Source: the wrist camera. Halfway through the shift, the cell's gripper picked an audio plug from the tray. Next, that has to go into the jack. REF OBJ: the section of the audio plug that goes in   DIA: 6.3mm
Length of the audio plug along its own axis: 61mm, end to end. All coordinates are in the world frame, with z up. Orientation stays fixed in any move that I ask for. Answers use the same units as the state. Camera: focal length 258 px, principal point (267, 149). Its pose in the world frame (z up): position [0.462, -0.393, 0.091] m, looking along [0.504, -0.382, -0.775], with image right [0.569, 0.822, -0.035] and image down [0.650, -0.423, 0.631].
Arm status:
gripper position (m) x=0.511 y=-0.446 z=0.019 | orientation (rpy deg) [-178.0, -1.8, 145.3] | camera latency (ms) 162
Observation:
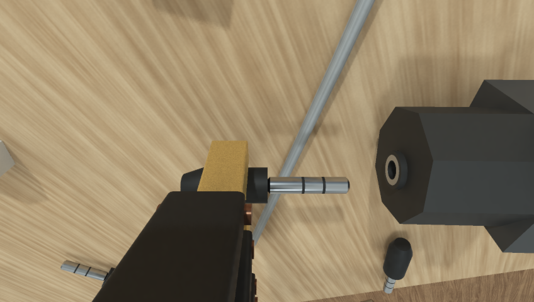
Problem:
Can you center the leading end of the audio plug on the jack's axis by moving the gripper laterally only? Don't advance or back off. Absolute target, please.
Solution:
x=0.503 y=-0.441 z=0.020
